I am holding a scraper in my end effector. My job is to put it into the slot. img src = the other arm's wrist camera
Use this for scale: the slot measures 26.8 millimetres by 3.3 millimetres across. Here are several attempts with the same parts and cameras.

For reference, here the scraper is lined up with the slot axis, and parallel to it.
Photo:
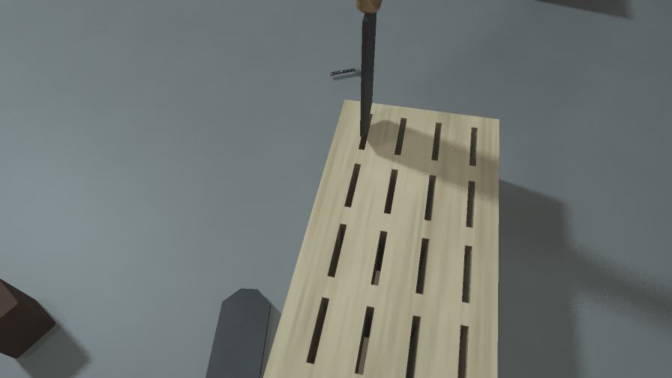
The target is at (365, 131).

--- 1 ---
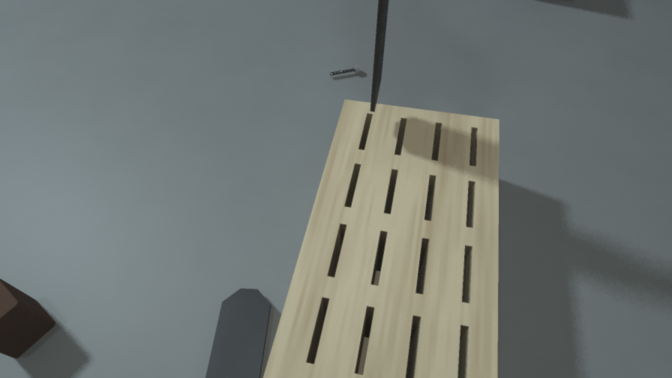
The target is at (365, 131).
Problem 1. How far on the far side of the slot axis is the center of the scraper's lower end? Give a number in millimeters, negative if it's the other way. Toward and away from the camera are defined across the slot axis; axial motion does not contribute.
+7.2

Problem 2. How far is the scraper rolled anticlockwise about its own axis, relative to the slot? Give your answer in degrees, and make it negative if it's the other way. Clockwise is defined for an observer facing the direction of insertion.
+1

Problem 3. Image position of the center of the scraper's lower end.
(374, 106)

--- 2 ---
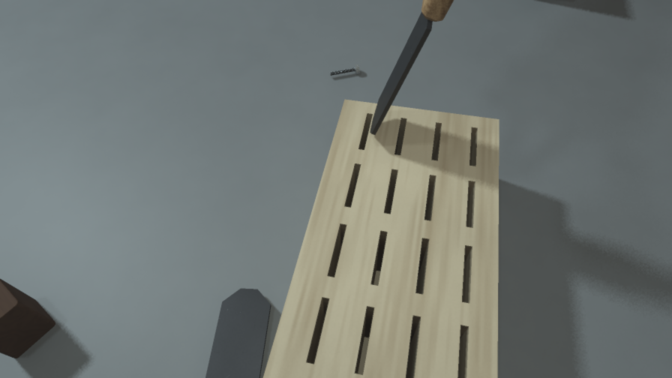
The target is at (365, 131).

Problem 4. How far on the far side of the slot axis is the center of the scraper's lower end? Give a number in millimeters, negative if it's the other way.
+1.6

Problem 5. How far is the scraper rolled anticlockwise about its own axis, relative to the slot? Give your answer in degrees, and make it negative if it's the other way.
+1

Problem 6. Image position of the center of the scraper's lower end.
(372, 126)

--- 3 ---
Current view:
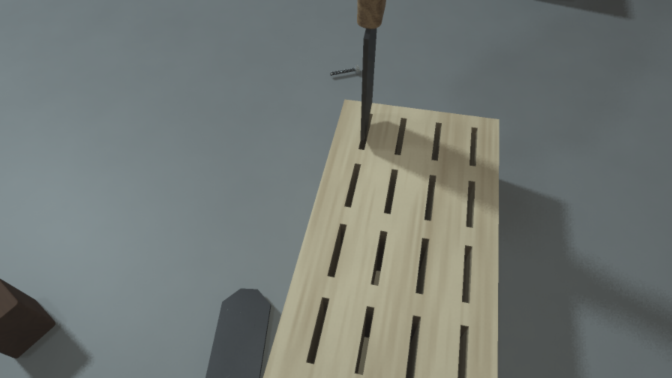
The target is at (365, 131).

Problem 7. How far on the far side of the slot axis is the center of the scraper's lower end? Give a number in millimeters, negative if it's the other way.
+0.4

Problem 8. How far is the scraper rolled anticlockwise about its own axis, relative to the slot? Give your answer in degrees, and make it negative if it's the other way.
+1

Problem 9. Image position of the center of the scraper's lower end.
(365, 129)
